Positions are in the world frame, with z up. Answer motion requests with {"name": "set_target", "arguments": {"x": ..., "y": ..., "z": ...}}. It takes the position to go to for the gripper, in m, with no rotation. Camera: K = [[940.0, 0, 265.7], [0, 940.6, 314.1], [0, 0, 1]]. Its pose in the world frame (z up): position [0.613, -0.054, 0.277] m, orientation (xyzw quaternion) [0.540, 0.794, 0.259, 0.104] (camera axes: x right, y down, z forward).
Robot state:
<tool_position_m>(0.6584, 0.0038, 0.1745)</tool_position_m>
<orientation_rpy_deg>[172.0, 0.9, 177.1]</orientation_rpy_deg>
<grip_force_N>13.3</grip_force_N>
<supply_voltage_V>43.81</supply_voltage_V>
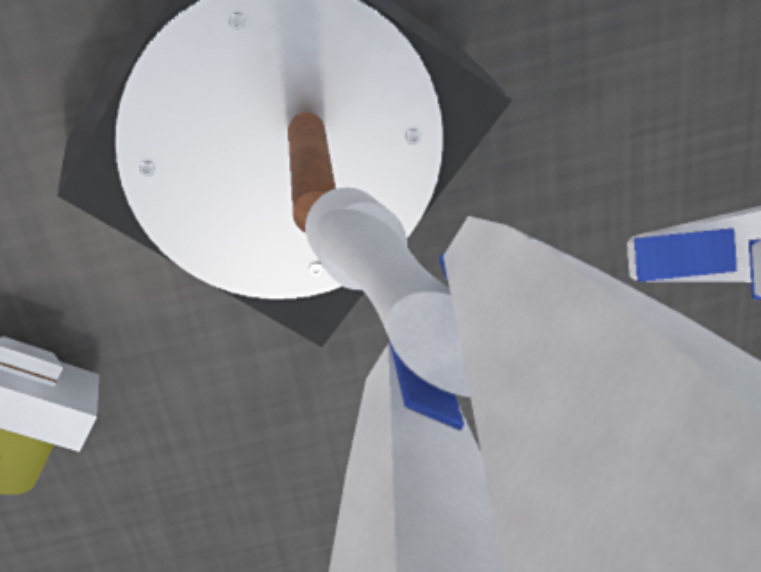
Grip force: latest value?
13.3 N
